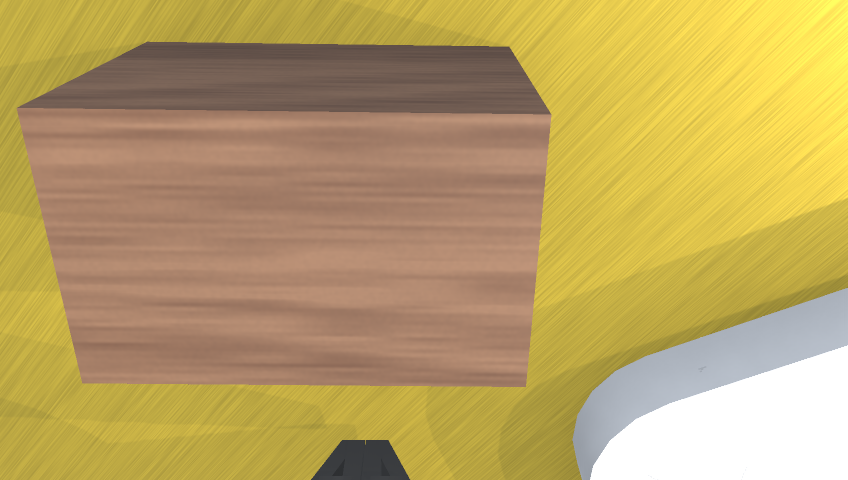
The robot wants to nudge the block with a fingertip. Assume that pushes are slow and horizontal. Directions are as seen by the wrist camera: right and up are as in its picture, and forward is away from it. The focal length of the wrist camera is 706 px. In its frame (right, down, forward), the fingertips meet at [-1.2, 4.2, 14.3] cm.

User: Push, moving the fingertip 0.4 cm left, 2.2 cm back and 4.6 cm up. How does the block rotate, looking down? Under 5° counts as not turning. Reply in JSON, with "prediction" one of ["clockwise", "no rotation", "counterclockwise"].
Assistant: {"prediction": "no rotation"}
